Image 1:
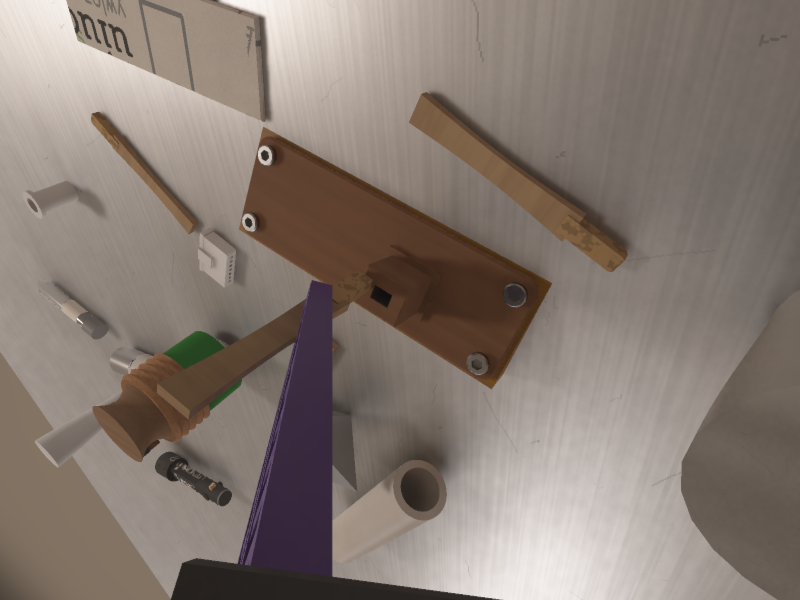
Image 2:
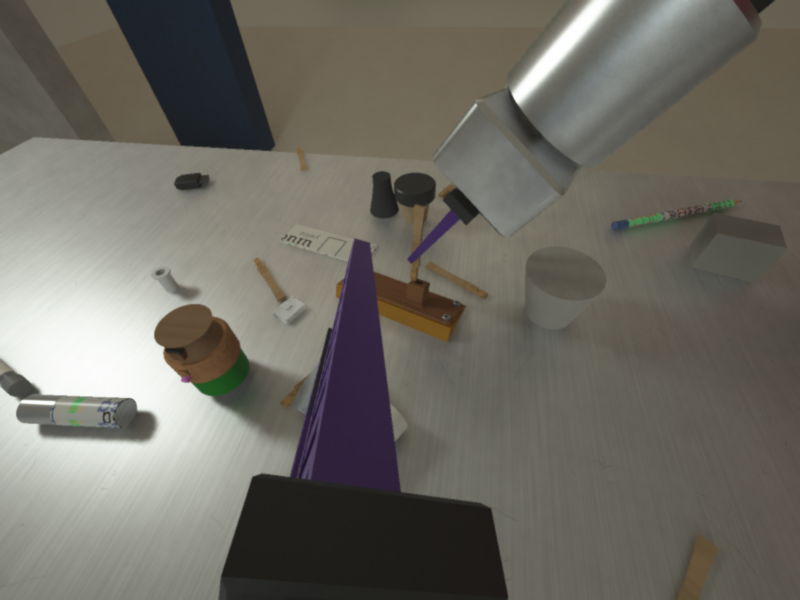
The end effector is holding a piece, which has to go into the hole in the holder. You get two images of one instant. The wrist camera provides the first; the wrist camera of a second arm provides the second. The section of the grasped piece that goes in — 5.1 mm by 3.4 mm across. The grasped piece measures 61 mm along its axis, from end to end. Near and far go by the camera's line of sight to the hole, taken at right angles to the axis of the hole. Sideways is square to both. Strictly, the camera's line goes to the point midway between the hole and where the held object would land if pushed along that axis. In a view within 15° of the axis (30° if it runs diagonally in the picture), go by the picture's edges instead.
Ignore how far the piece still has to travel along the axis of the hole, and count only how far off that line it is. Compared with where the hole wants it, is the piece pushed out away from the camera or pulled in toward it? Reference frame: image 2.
Pushed out
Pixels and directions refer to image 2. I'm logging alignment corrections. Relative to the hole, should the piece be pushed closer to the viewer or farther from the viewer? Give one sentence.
It should be pushed closer to the viewer.
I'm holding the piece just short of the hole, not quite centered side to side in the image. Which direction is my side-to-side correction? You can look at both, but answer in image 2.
Rightward.
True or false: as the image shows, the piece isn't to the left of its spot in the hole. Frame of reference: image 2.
False
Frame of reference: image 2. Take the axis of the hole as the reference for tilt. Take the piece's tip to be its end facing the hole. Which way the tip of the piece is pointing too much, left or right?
It points too much to the right.
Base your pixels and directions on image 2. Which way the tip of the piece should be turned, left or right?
It should be turned to the left.
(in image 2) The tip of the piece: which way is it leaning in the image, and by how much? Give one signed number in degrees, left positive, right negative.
-2°
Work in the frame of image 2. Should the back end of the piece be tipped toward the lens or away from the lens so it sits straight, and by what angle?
Away from the lens, 8°
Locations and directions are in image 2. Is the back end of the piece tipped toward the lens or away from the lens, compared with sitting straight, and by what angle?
Toward the lens, 8°
